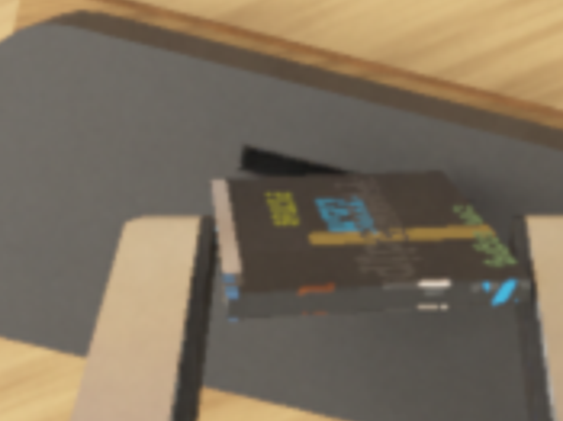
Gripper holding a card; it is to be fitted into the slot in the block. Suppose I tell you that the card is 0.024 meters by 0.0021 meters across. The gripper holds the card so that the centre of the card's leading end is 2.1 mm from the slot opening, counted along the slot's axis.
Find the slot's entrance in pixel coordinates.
[355, 186]
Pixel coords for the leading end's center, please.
[328, 184]
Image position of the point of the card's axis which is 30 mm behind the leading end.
[377, 289]
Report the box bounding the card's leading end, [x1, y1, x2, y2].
[211, 170, 441, 198]
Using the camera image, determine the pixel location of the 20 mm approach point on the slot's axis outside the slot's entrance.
[354, 239]
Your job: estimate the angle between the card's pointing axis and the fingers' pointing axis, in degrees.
32°
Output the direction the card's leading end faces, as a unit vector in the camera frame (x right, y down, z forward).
[-0.16, -0.22, 0.96]
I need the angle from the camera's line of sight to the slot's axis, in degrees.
14°
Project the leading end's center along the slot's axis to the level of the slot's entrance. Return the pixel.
[328, 179]
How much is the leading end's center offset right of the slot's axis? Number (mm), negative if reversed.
-2.8
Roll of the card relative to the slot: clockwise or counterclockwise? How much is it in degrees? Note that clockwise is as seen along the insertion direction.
Counterclockwise, 14°
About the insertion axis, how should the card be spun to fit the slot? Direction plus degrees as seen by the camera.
CW 14°
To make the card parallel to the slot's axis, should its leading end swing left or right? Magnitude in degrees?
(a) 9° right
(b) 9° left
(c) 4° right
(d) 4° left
a
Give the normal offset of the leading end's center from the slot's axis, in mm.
2.9 mm
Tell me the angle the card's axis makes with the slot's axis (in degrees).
10°
